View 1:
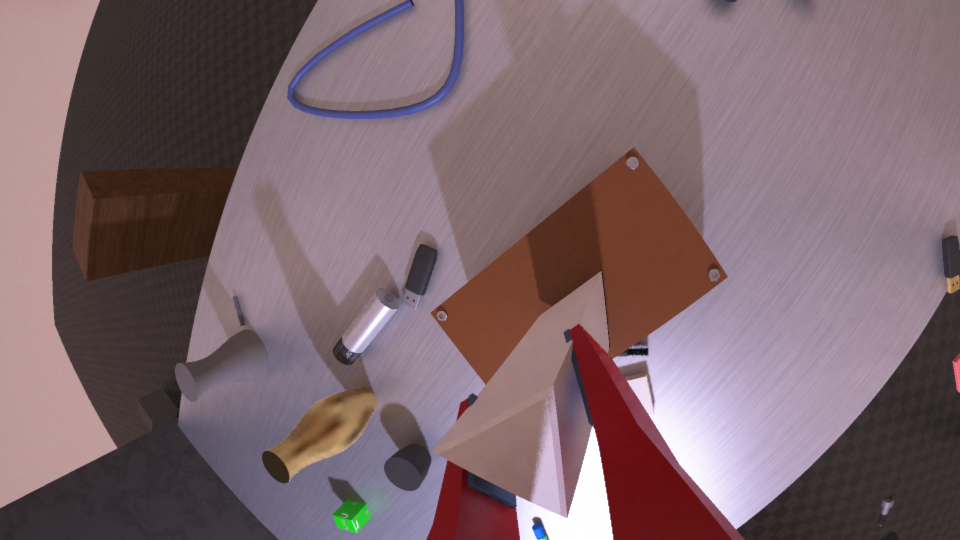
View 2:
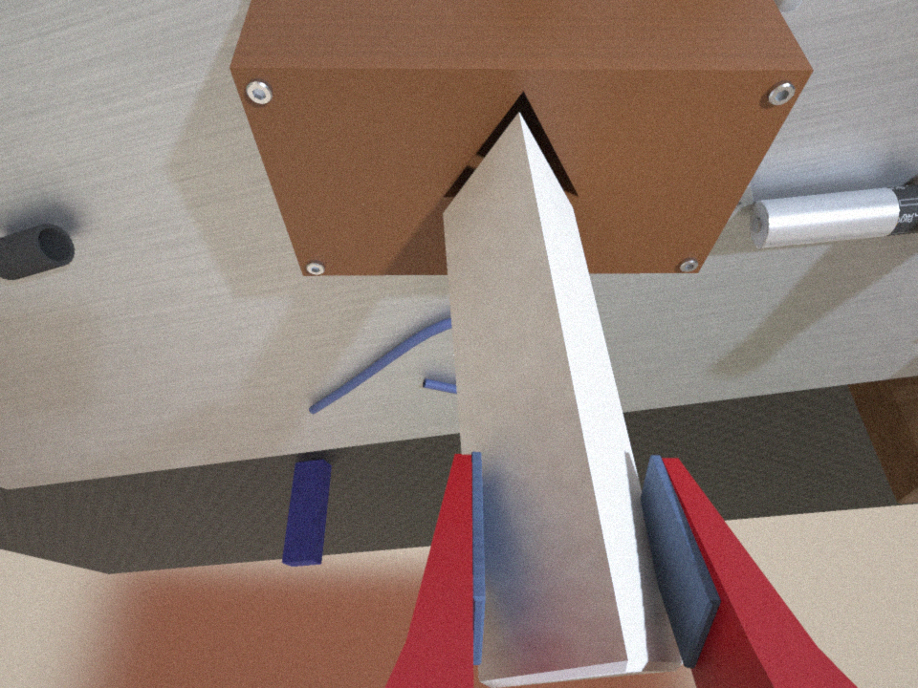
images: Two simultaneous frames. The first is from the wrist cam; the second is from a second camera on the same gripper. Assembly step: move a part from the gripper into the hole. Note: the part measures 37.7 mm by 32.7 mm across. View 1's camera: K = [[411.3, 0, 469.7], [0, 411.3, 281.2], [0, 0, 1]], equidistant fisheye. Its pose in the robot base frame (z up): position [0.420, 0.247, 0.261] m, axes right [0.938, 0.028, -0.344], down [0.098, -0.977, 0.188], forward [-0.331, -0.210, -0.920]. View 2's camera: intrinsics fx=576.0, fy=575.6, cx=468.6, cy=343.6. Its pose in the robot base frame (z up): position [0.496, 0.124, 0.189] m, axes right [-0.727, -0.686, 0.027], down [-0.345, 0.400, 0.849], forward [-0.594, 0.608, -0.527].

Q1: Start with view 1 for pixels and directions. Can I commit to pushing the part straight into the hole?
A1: Not yet. Swing the part's back end 3 degrees toward the camera, pivoting on its leading end. Shift the part 1.6 mm away from the camera. Then slide it straight in.
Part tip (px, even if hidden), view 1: (583, 310)
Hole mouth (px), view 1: (583, 311)
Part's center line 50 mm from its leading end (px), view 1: (566, 349)
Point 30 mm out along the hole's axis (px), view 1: (577, 330)
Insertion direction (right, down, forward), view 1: [0.34, -0.19, 0.92]
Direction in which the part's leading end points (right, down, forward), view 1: [0.38, -0.22, 0.90]
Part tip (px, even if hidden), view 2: (510, 178)
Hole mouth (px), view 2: (514, 166)
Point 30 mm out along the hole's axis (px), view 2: (523, 248)
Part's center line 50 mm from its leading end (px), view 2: (536, 330)
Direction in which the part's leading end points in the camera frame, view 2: [-0.08, -0.85, 0.53]
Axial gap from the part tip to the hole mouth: 3.8 mm
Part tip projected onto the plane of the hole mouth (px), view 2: (510, 169)
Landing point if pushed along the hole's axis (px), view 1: (584, 308)
